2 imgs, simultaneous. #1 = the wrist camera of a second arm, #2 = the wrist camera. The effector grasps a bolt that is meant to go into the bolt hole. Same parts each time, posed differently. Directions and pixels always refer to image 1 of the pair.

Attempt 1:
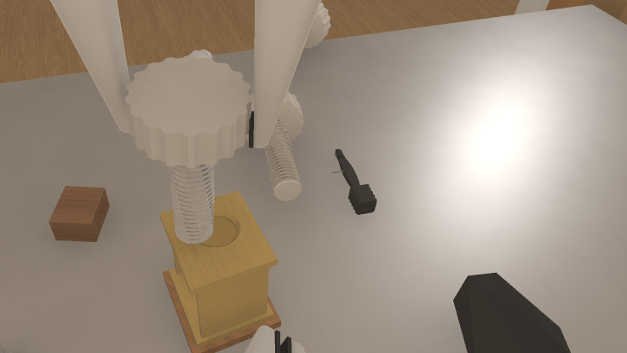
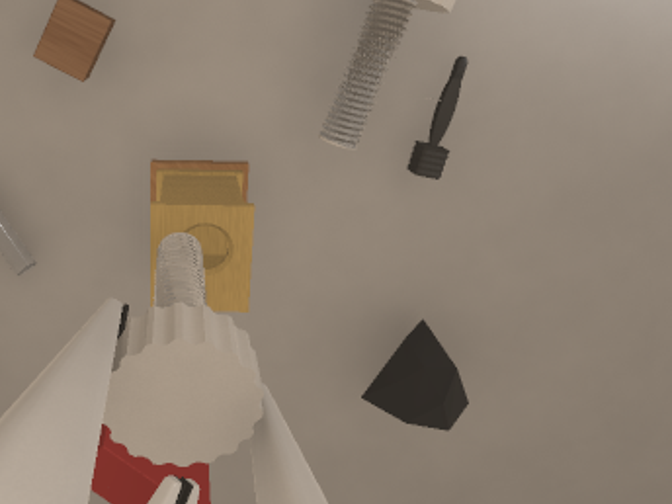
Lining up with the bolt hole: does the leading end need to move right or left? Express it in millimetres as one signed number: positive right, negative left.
+10.9
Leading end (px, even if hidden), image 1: (194, 229)

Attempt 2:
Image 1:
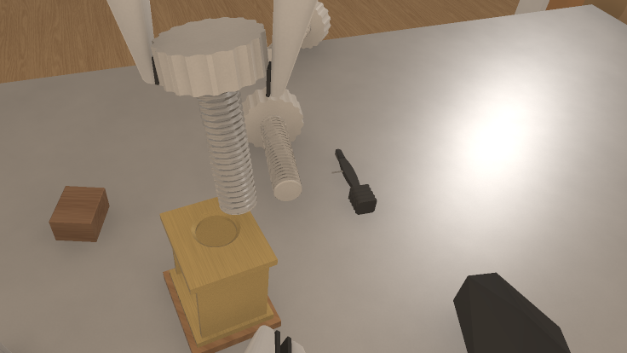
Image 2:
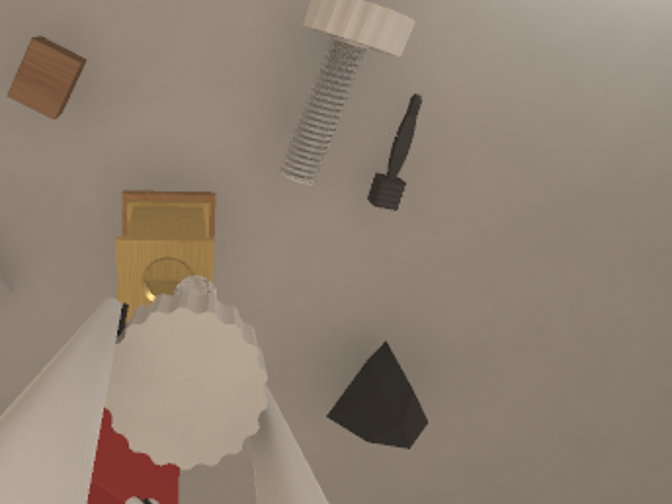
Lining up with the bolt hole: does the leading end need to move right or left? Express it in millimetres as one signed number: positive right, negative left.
-11.9
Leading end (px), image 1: (238, 203)

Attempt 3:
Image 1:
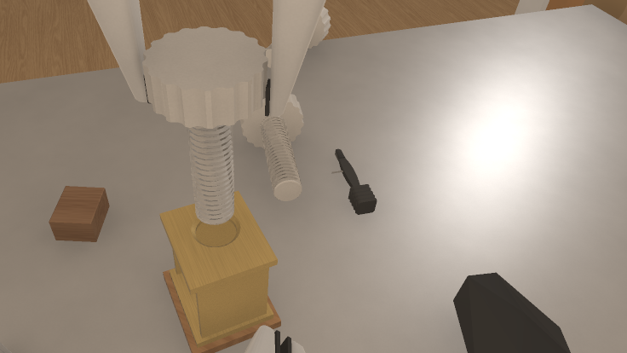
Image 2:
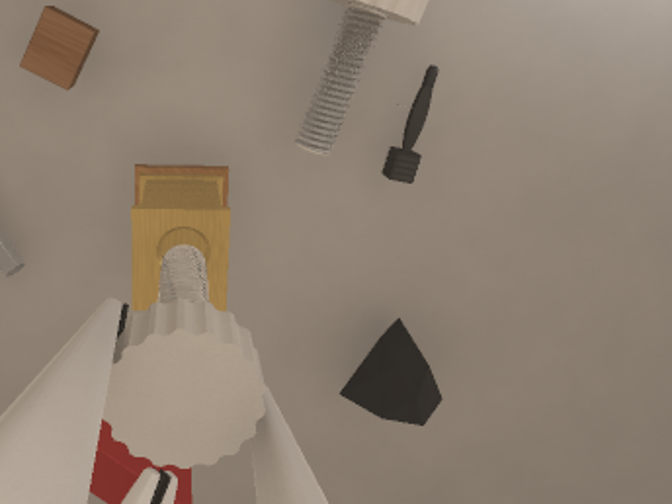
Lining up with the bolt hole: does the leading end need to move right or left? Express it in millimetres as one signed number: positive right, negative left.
-0.1
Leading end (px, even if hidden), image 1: (215, 211)

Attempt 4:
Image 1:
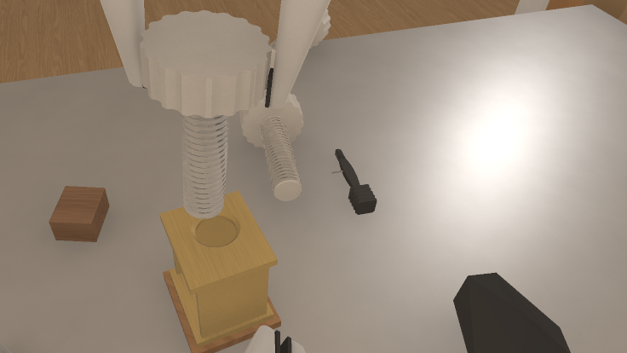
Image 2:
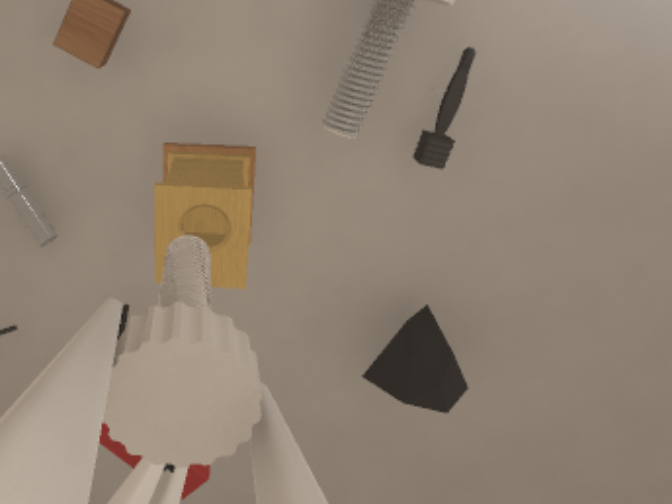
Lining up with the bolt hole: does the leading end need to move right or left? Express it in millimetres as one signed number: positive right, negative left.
+5.2
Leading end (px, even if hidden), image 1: (203, 204)
